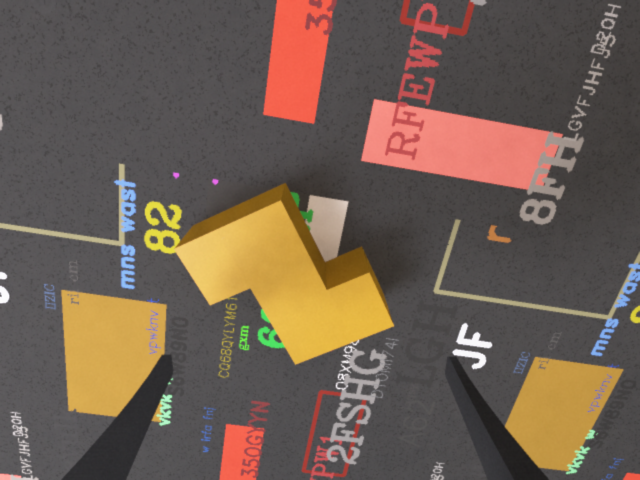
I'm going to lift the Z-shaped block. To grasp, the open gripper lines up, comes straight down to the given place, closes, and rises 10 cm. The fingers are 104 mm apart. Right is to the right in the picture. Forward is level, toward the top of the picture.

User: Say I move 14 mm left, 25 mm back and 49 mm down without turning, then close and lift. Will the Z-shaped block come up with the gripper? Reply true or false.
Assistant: false
